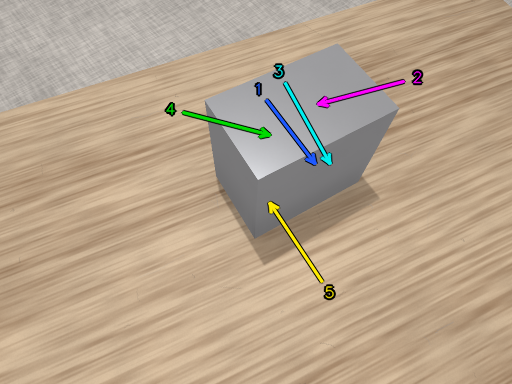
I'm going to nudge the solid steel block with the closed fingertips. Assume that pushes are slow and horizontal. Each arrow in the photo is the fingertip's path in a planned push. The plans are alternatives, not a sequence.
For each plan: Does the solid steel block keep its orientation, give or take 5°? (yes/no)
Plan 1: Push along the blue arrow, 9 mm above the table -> no
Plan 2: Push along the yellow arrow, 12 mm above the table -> no
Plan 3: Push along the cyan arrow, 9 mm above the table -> no
